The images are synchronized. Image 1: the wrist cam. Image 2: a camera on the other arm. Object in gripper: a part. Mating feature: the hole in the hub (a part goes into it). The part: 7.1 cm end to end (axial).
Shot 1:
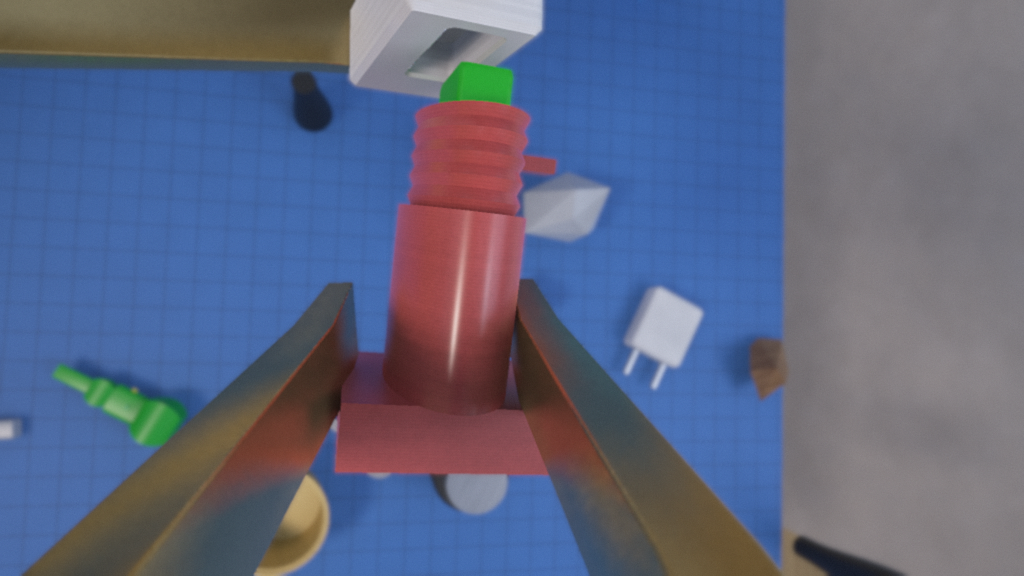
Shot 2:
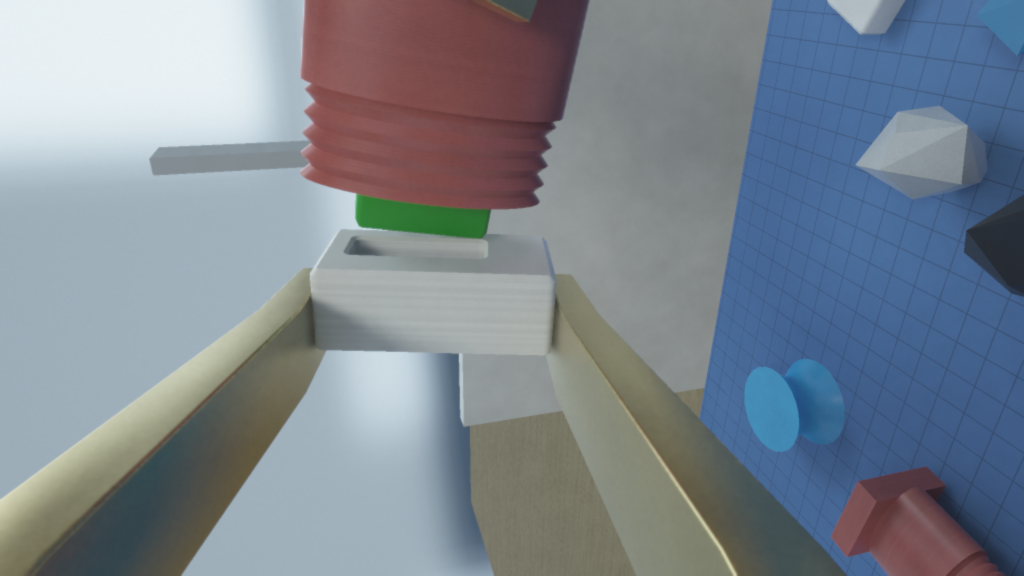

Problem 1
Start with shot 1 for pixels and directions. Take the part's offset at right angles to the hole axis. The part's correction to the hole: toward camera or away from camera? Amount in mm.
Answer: Toward camera, 1.7 mm.
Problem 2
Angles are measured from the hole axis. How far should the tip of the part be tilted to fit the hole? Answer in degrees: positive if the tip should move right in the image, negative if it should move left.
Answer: -5.6°
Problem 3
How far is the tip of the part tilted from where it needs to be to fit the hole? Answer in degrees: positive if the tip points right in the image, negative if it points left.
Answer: +5.6°
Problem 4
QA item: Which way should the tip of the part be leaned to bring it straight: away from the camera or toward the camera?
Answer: The tip should be leaned 6.7° away from the camera.
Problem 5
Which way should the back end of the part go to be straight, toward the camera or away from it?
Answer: Toward the camera, by 6.7°.
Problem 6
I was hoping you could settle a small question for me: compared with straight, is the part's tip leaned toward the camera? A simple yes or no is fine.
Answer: Yes
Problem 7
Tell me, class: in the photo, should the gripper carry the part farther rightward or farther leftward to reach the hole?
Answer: It should carry it farther leftward.
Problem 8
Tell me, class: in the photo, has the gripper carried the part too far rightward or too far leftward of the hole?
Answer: It has carried it too far rightward.
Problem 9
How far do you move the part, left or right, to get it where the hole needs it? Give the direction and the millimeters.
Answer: 4.3 mm left
